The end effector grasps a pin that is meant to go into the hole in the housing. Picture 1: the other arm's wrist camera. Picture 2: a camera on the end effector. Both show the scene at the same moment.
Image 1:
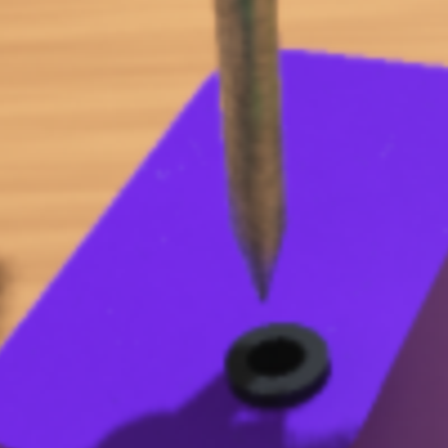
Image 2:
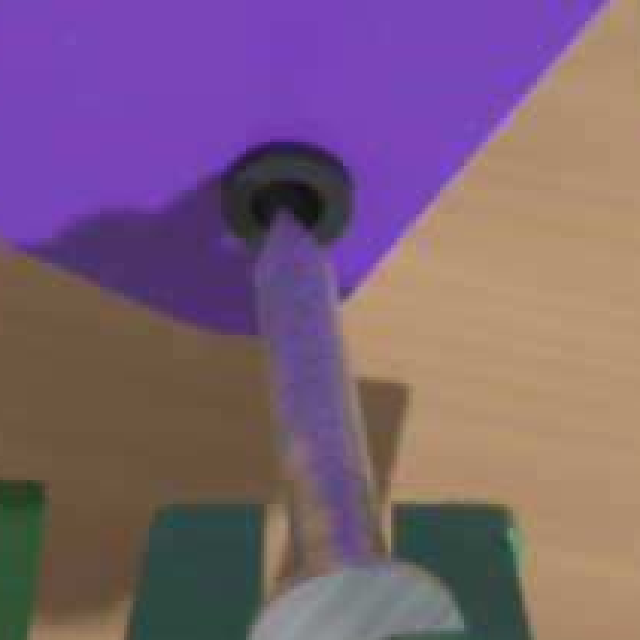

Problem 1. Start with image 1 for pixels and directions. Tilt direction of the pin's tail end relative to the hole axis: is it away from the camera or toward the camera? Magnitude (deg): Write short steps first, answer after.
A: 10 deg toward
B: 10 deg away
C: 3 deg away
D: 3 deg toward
Tip at (263, 300)
30 mm back along its center line: (246, 17)
If it were straight, that would be at (221, 44)
The difference has a component of 28.4 px away from the camera
At about 5.59 px/mm, that's 28.4 / 5.59 = 5.1 mm
Its tail end leans asin(5.1 / 30) = 10° that way, so its tip points toward the camera
Answer: B
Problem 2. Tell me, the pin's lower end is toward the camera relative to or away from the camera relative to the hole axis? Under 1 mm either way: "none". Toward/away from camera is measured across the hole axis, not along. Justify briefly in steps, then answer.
Image 1: tip at (263, 300), hole at (276, 357)
Image 2: tip at (283, 213), hole at (287, 208)
Let g be the gap along the axis, d the offset away from image 1's camera, and s the offset to the right in image 1
s ≈ -0.4 mm
In image 1 it looks 6.0 mm out along the axis: 0.75 g + 0.67 d = 6.0
In image 2 it looks 0.4 mm out along the axis: 0.65 g - 0.76 d + 0.03 s = 0.4
Solving: g = 4.8 mm, d = 3.6 mm
Answer: Away
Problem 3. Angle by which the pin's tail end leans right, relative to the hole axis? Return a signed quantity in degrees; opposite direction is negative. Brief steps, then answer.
Tip at (263, 300)
30 mm back along its center line: (246, 17)
If it were straight, that would be at (221, 44)
The difference has a component of 29.1 px right
At about 11.02 px/mm, that's 29.1 / 11.02 = 2.6 mm
Its tail end leans asin(2.6 / 30) = 5° that way, so its tip points left
Answer: +5
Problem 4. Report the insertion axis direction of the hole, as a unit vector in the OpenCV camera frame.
[0.10, 0.74, 0.67]
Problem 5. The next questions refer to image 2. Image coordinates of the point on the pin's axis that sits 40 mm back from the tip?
(338, 543)
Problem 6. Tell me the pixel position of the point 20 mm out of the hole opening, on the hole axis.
(284, 381)
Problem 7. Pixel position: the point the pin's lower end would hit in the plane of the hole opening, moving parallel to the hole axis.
(284, 174)
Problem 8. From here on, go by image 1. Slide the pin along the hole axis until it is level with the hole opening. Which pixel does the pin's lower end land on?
(268, 335)
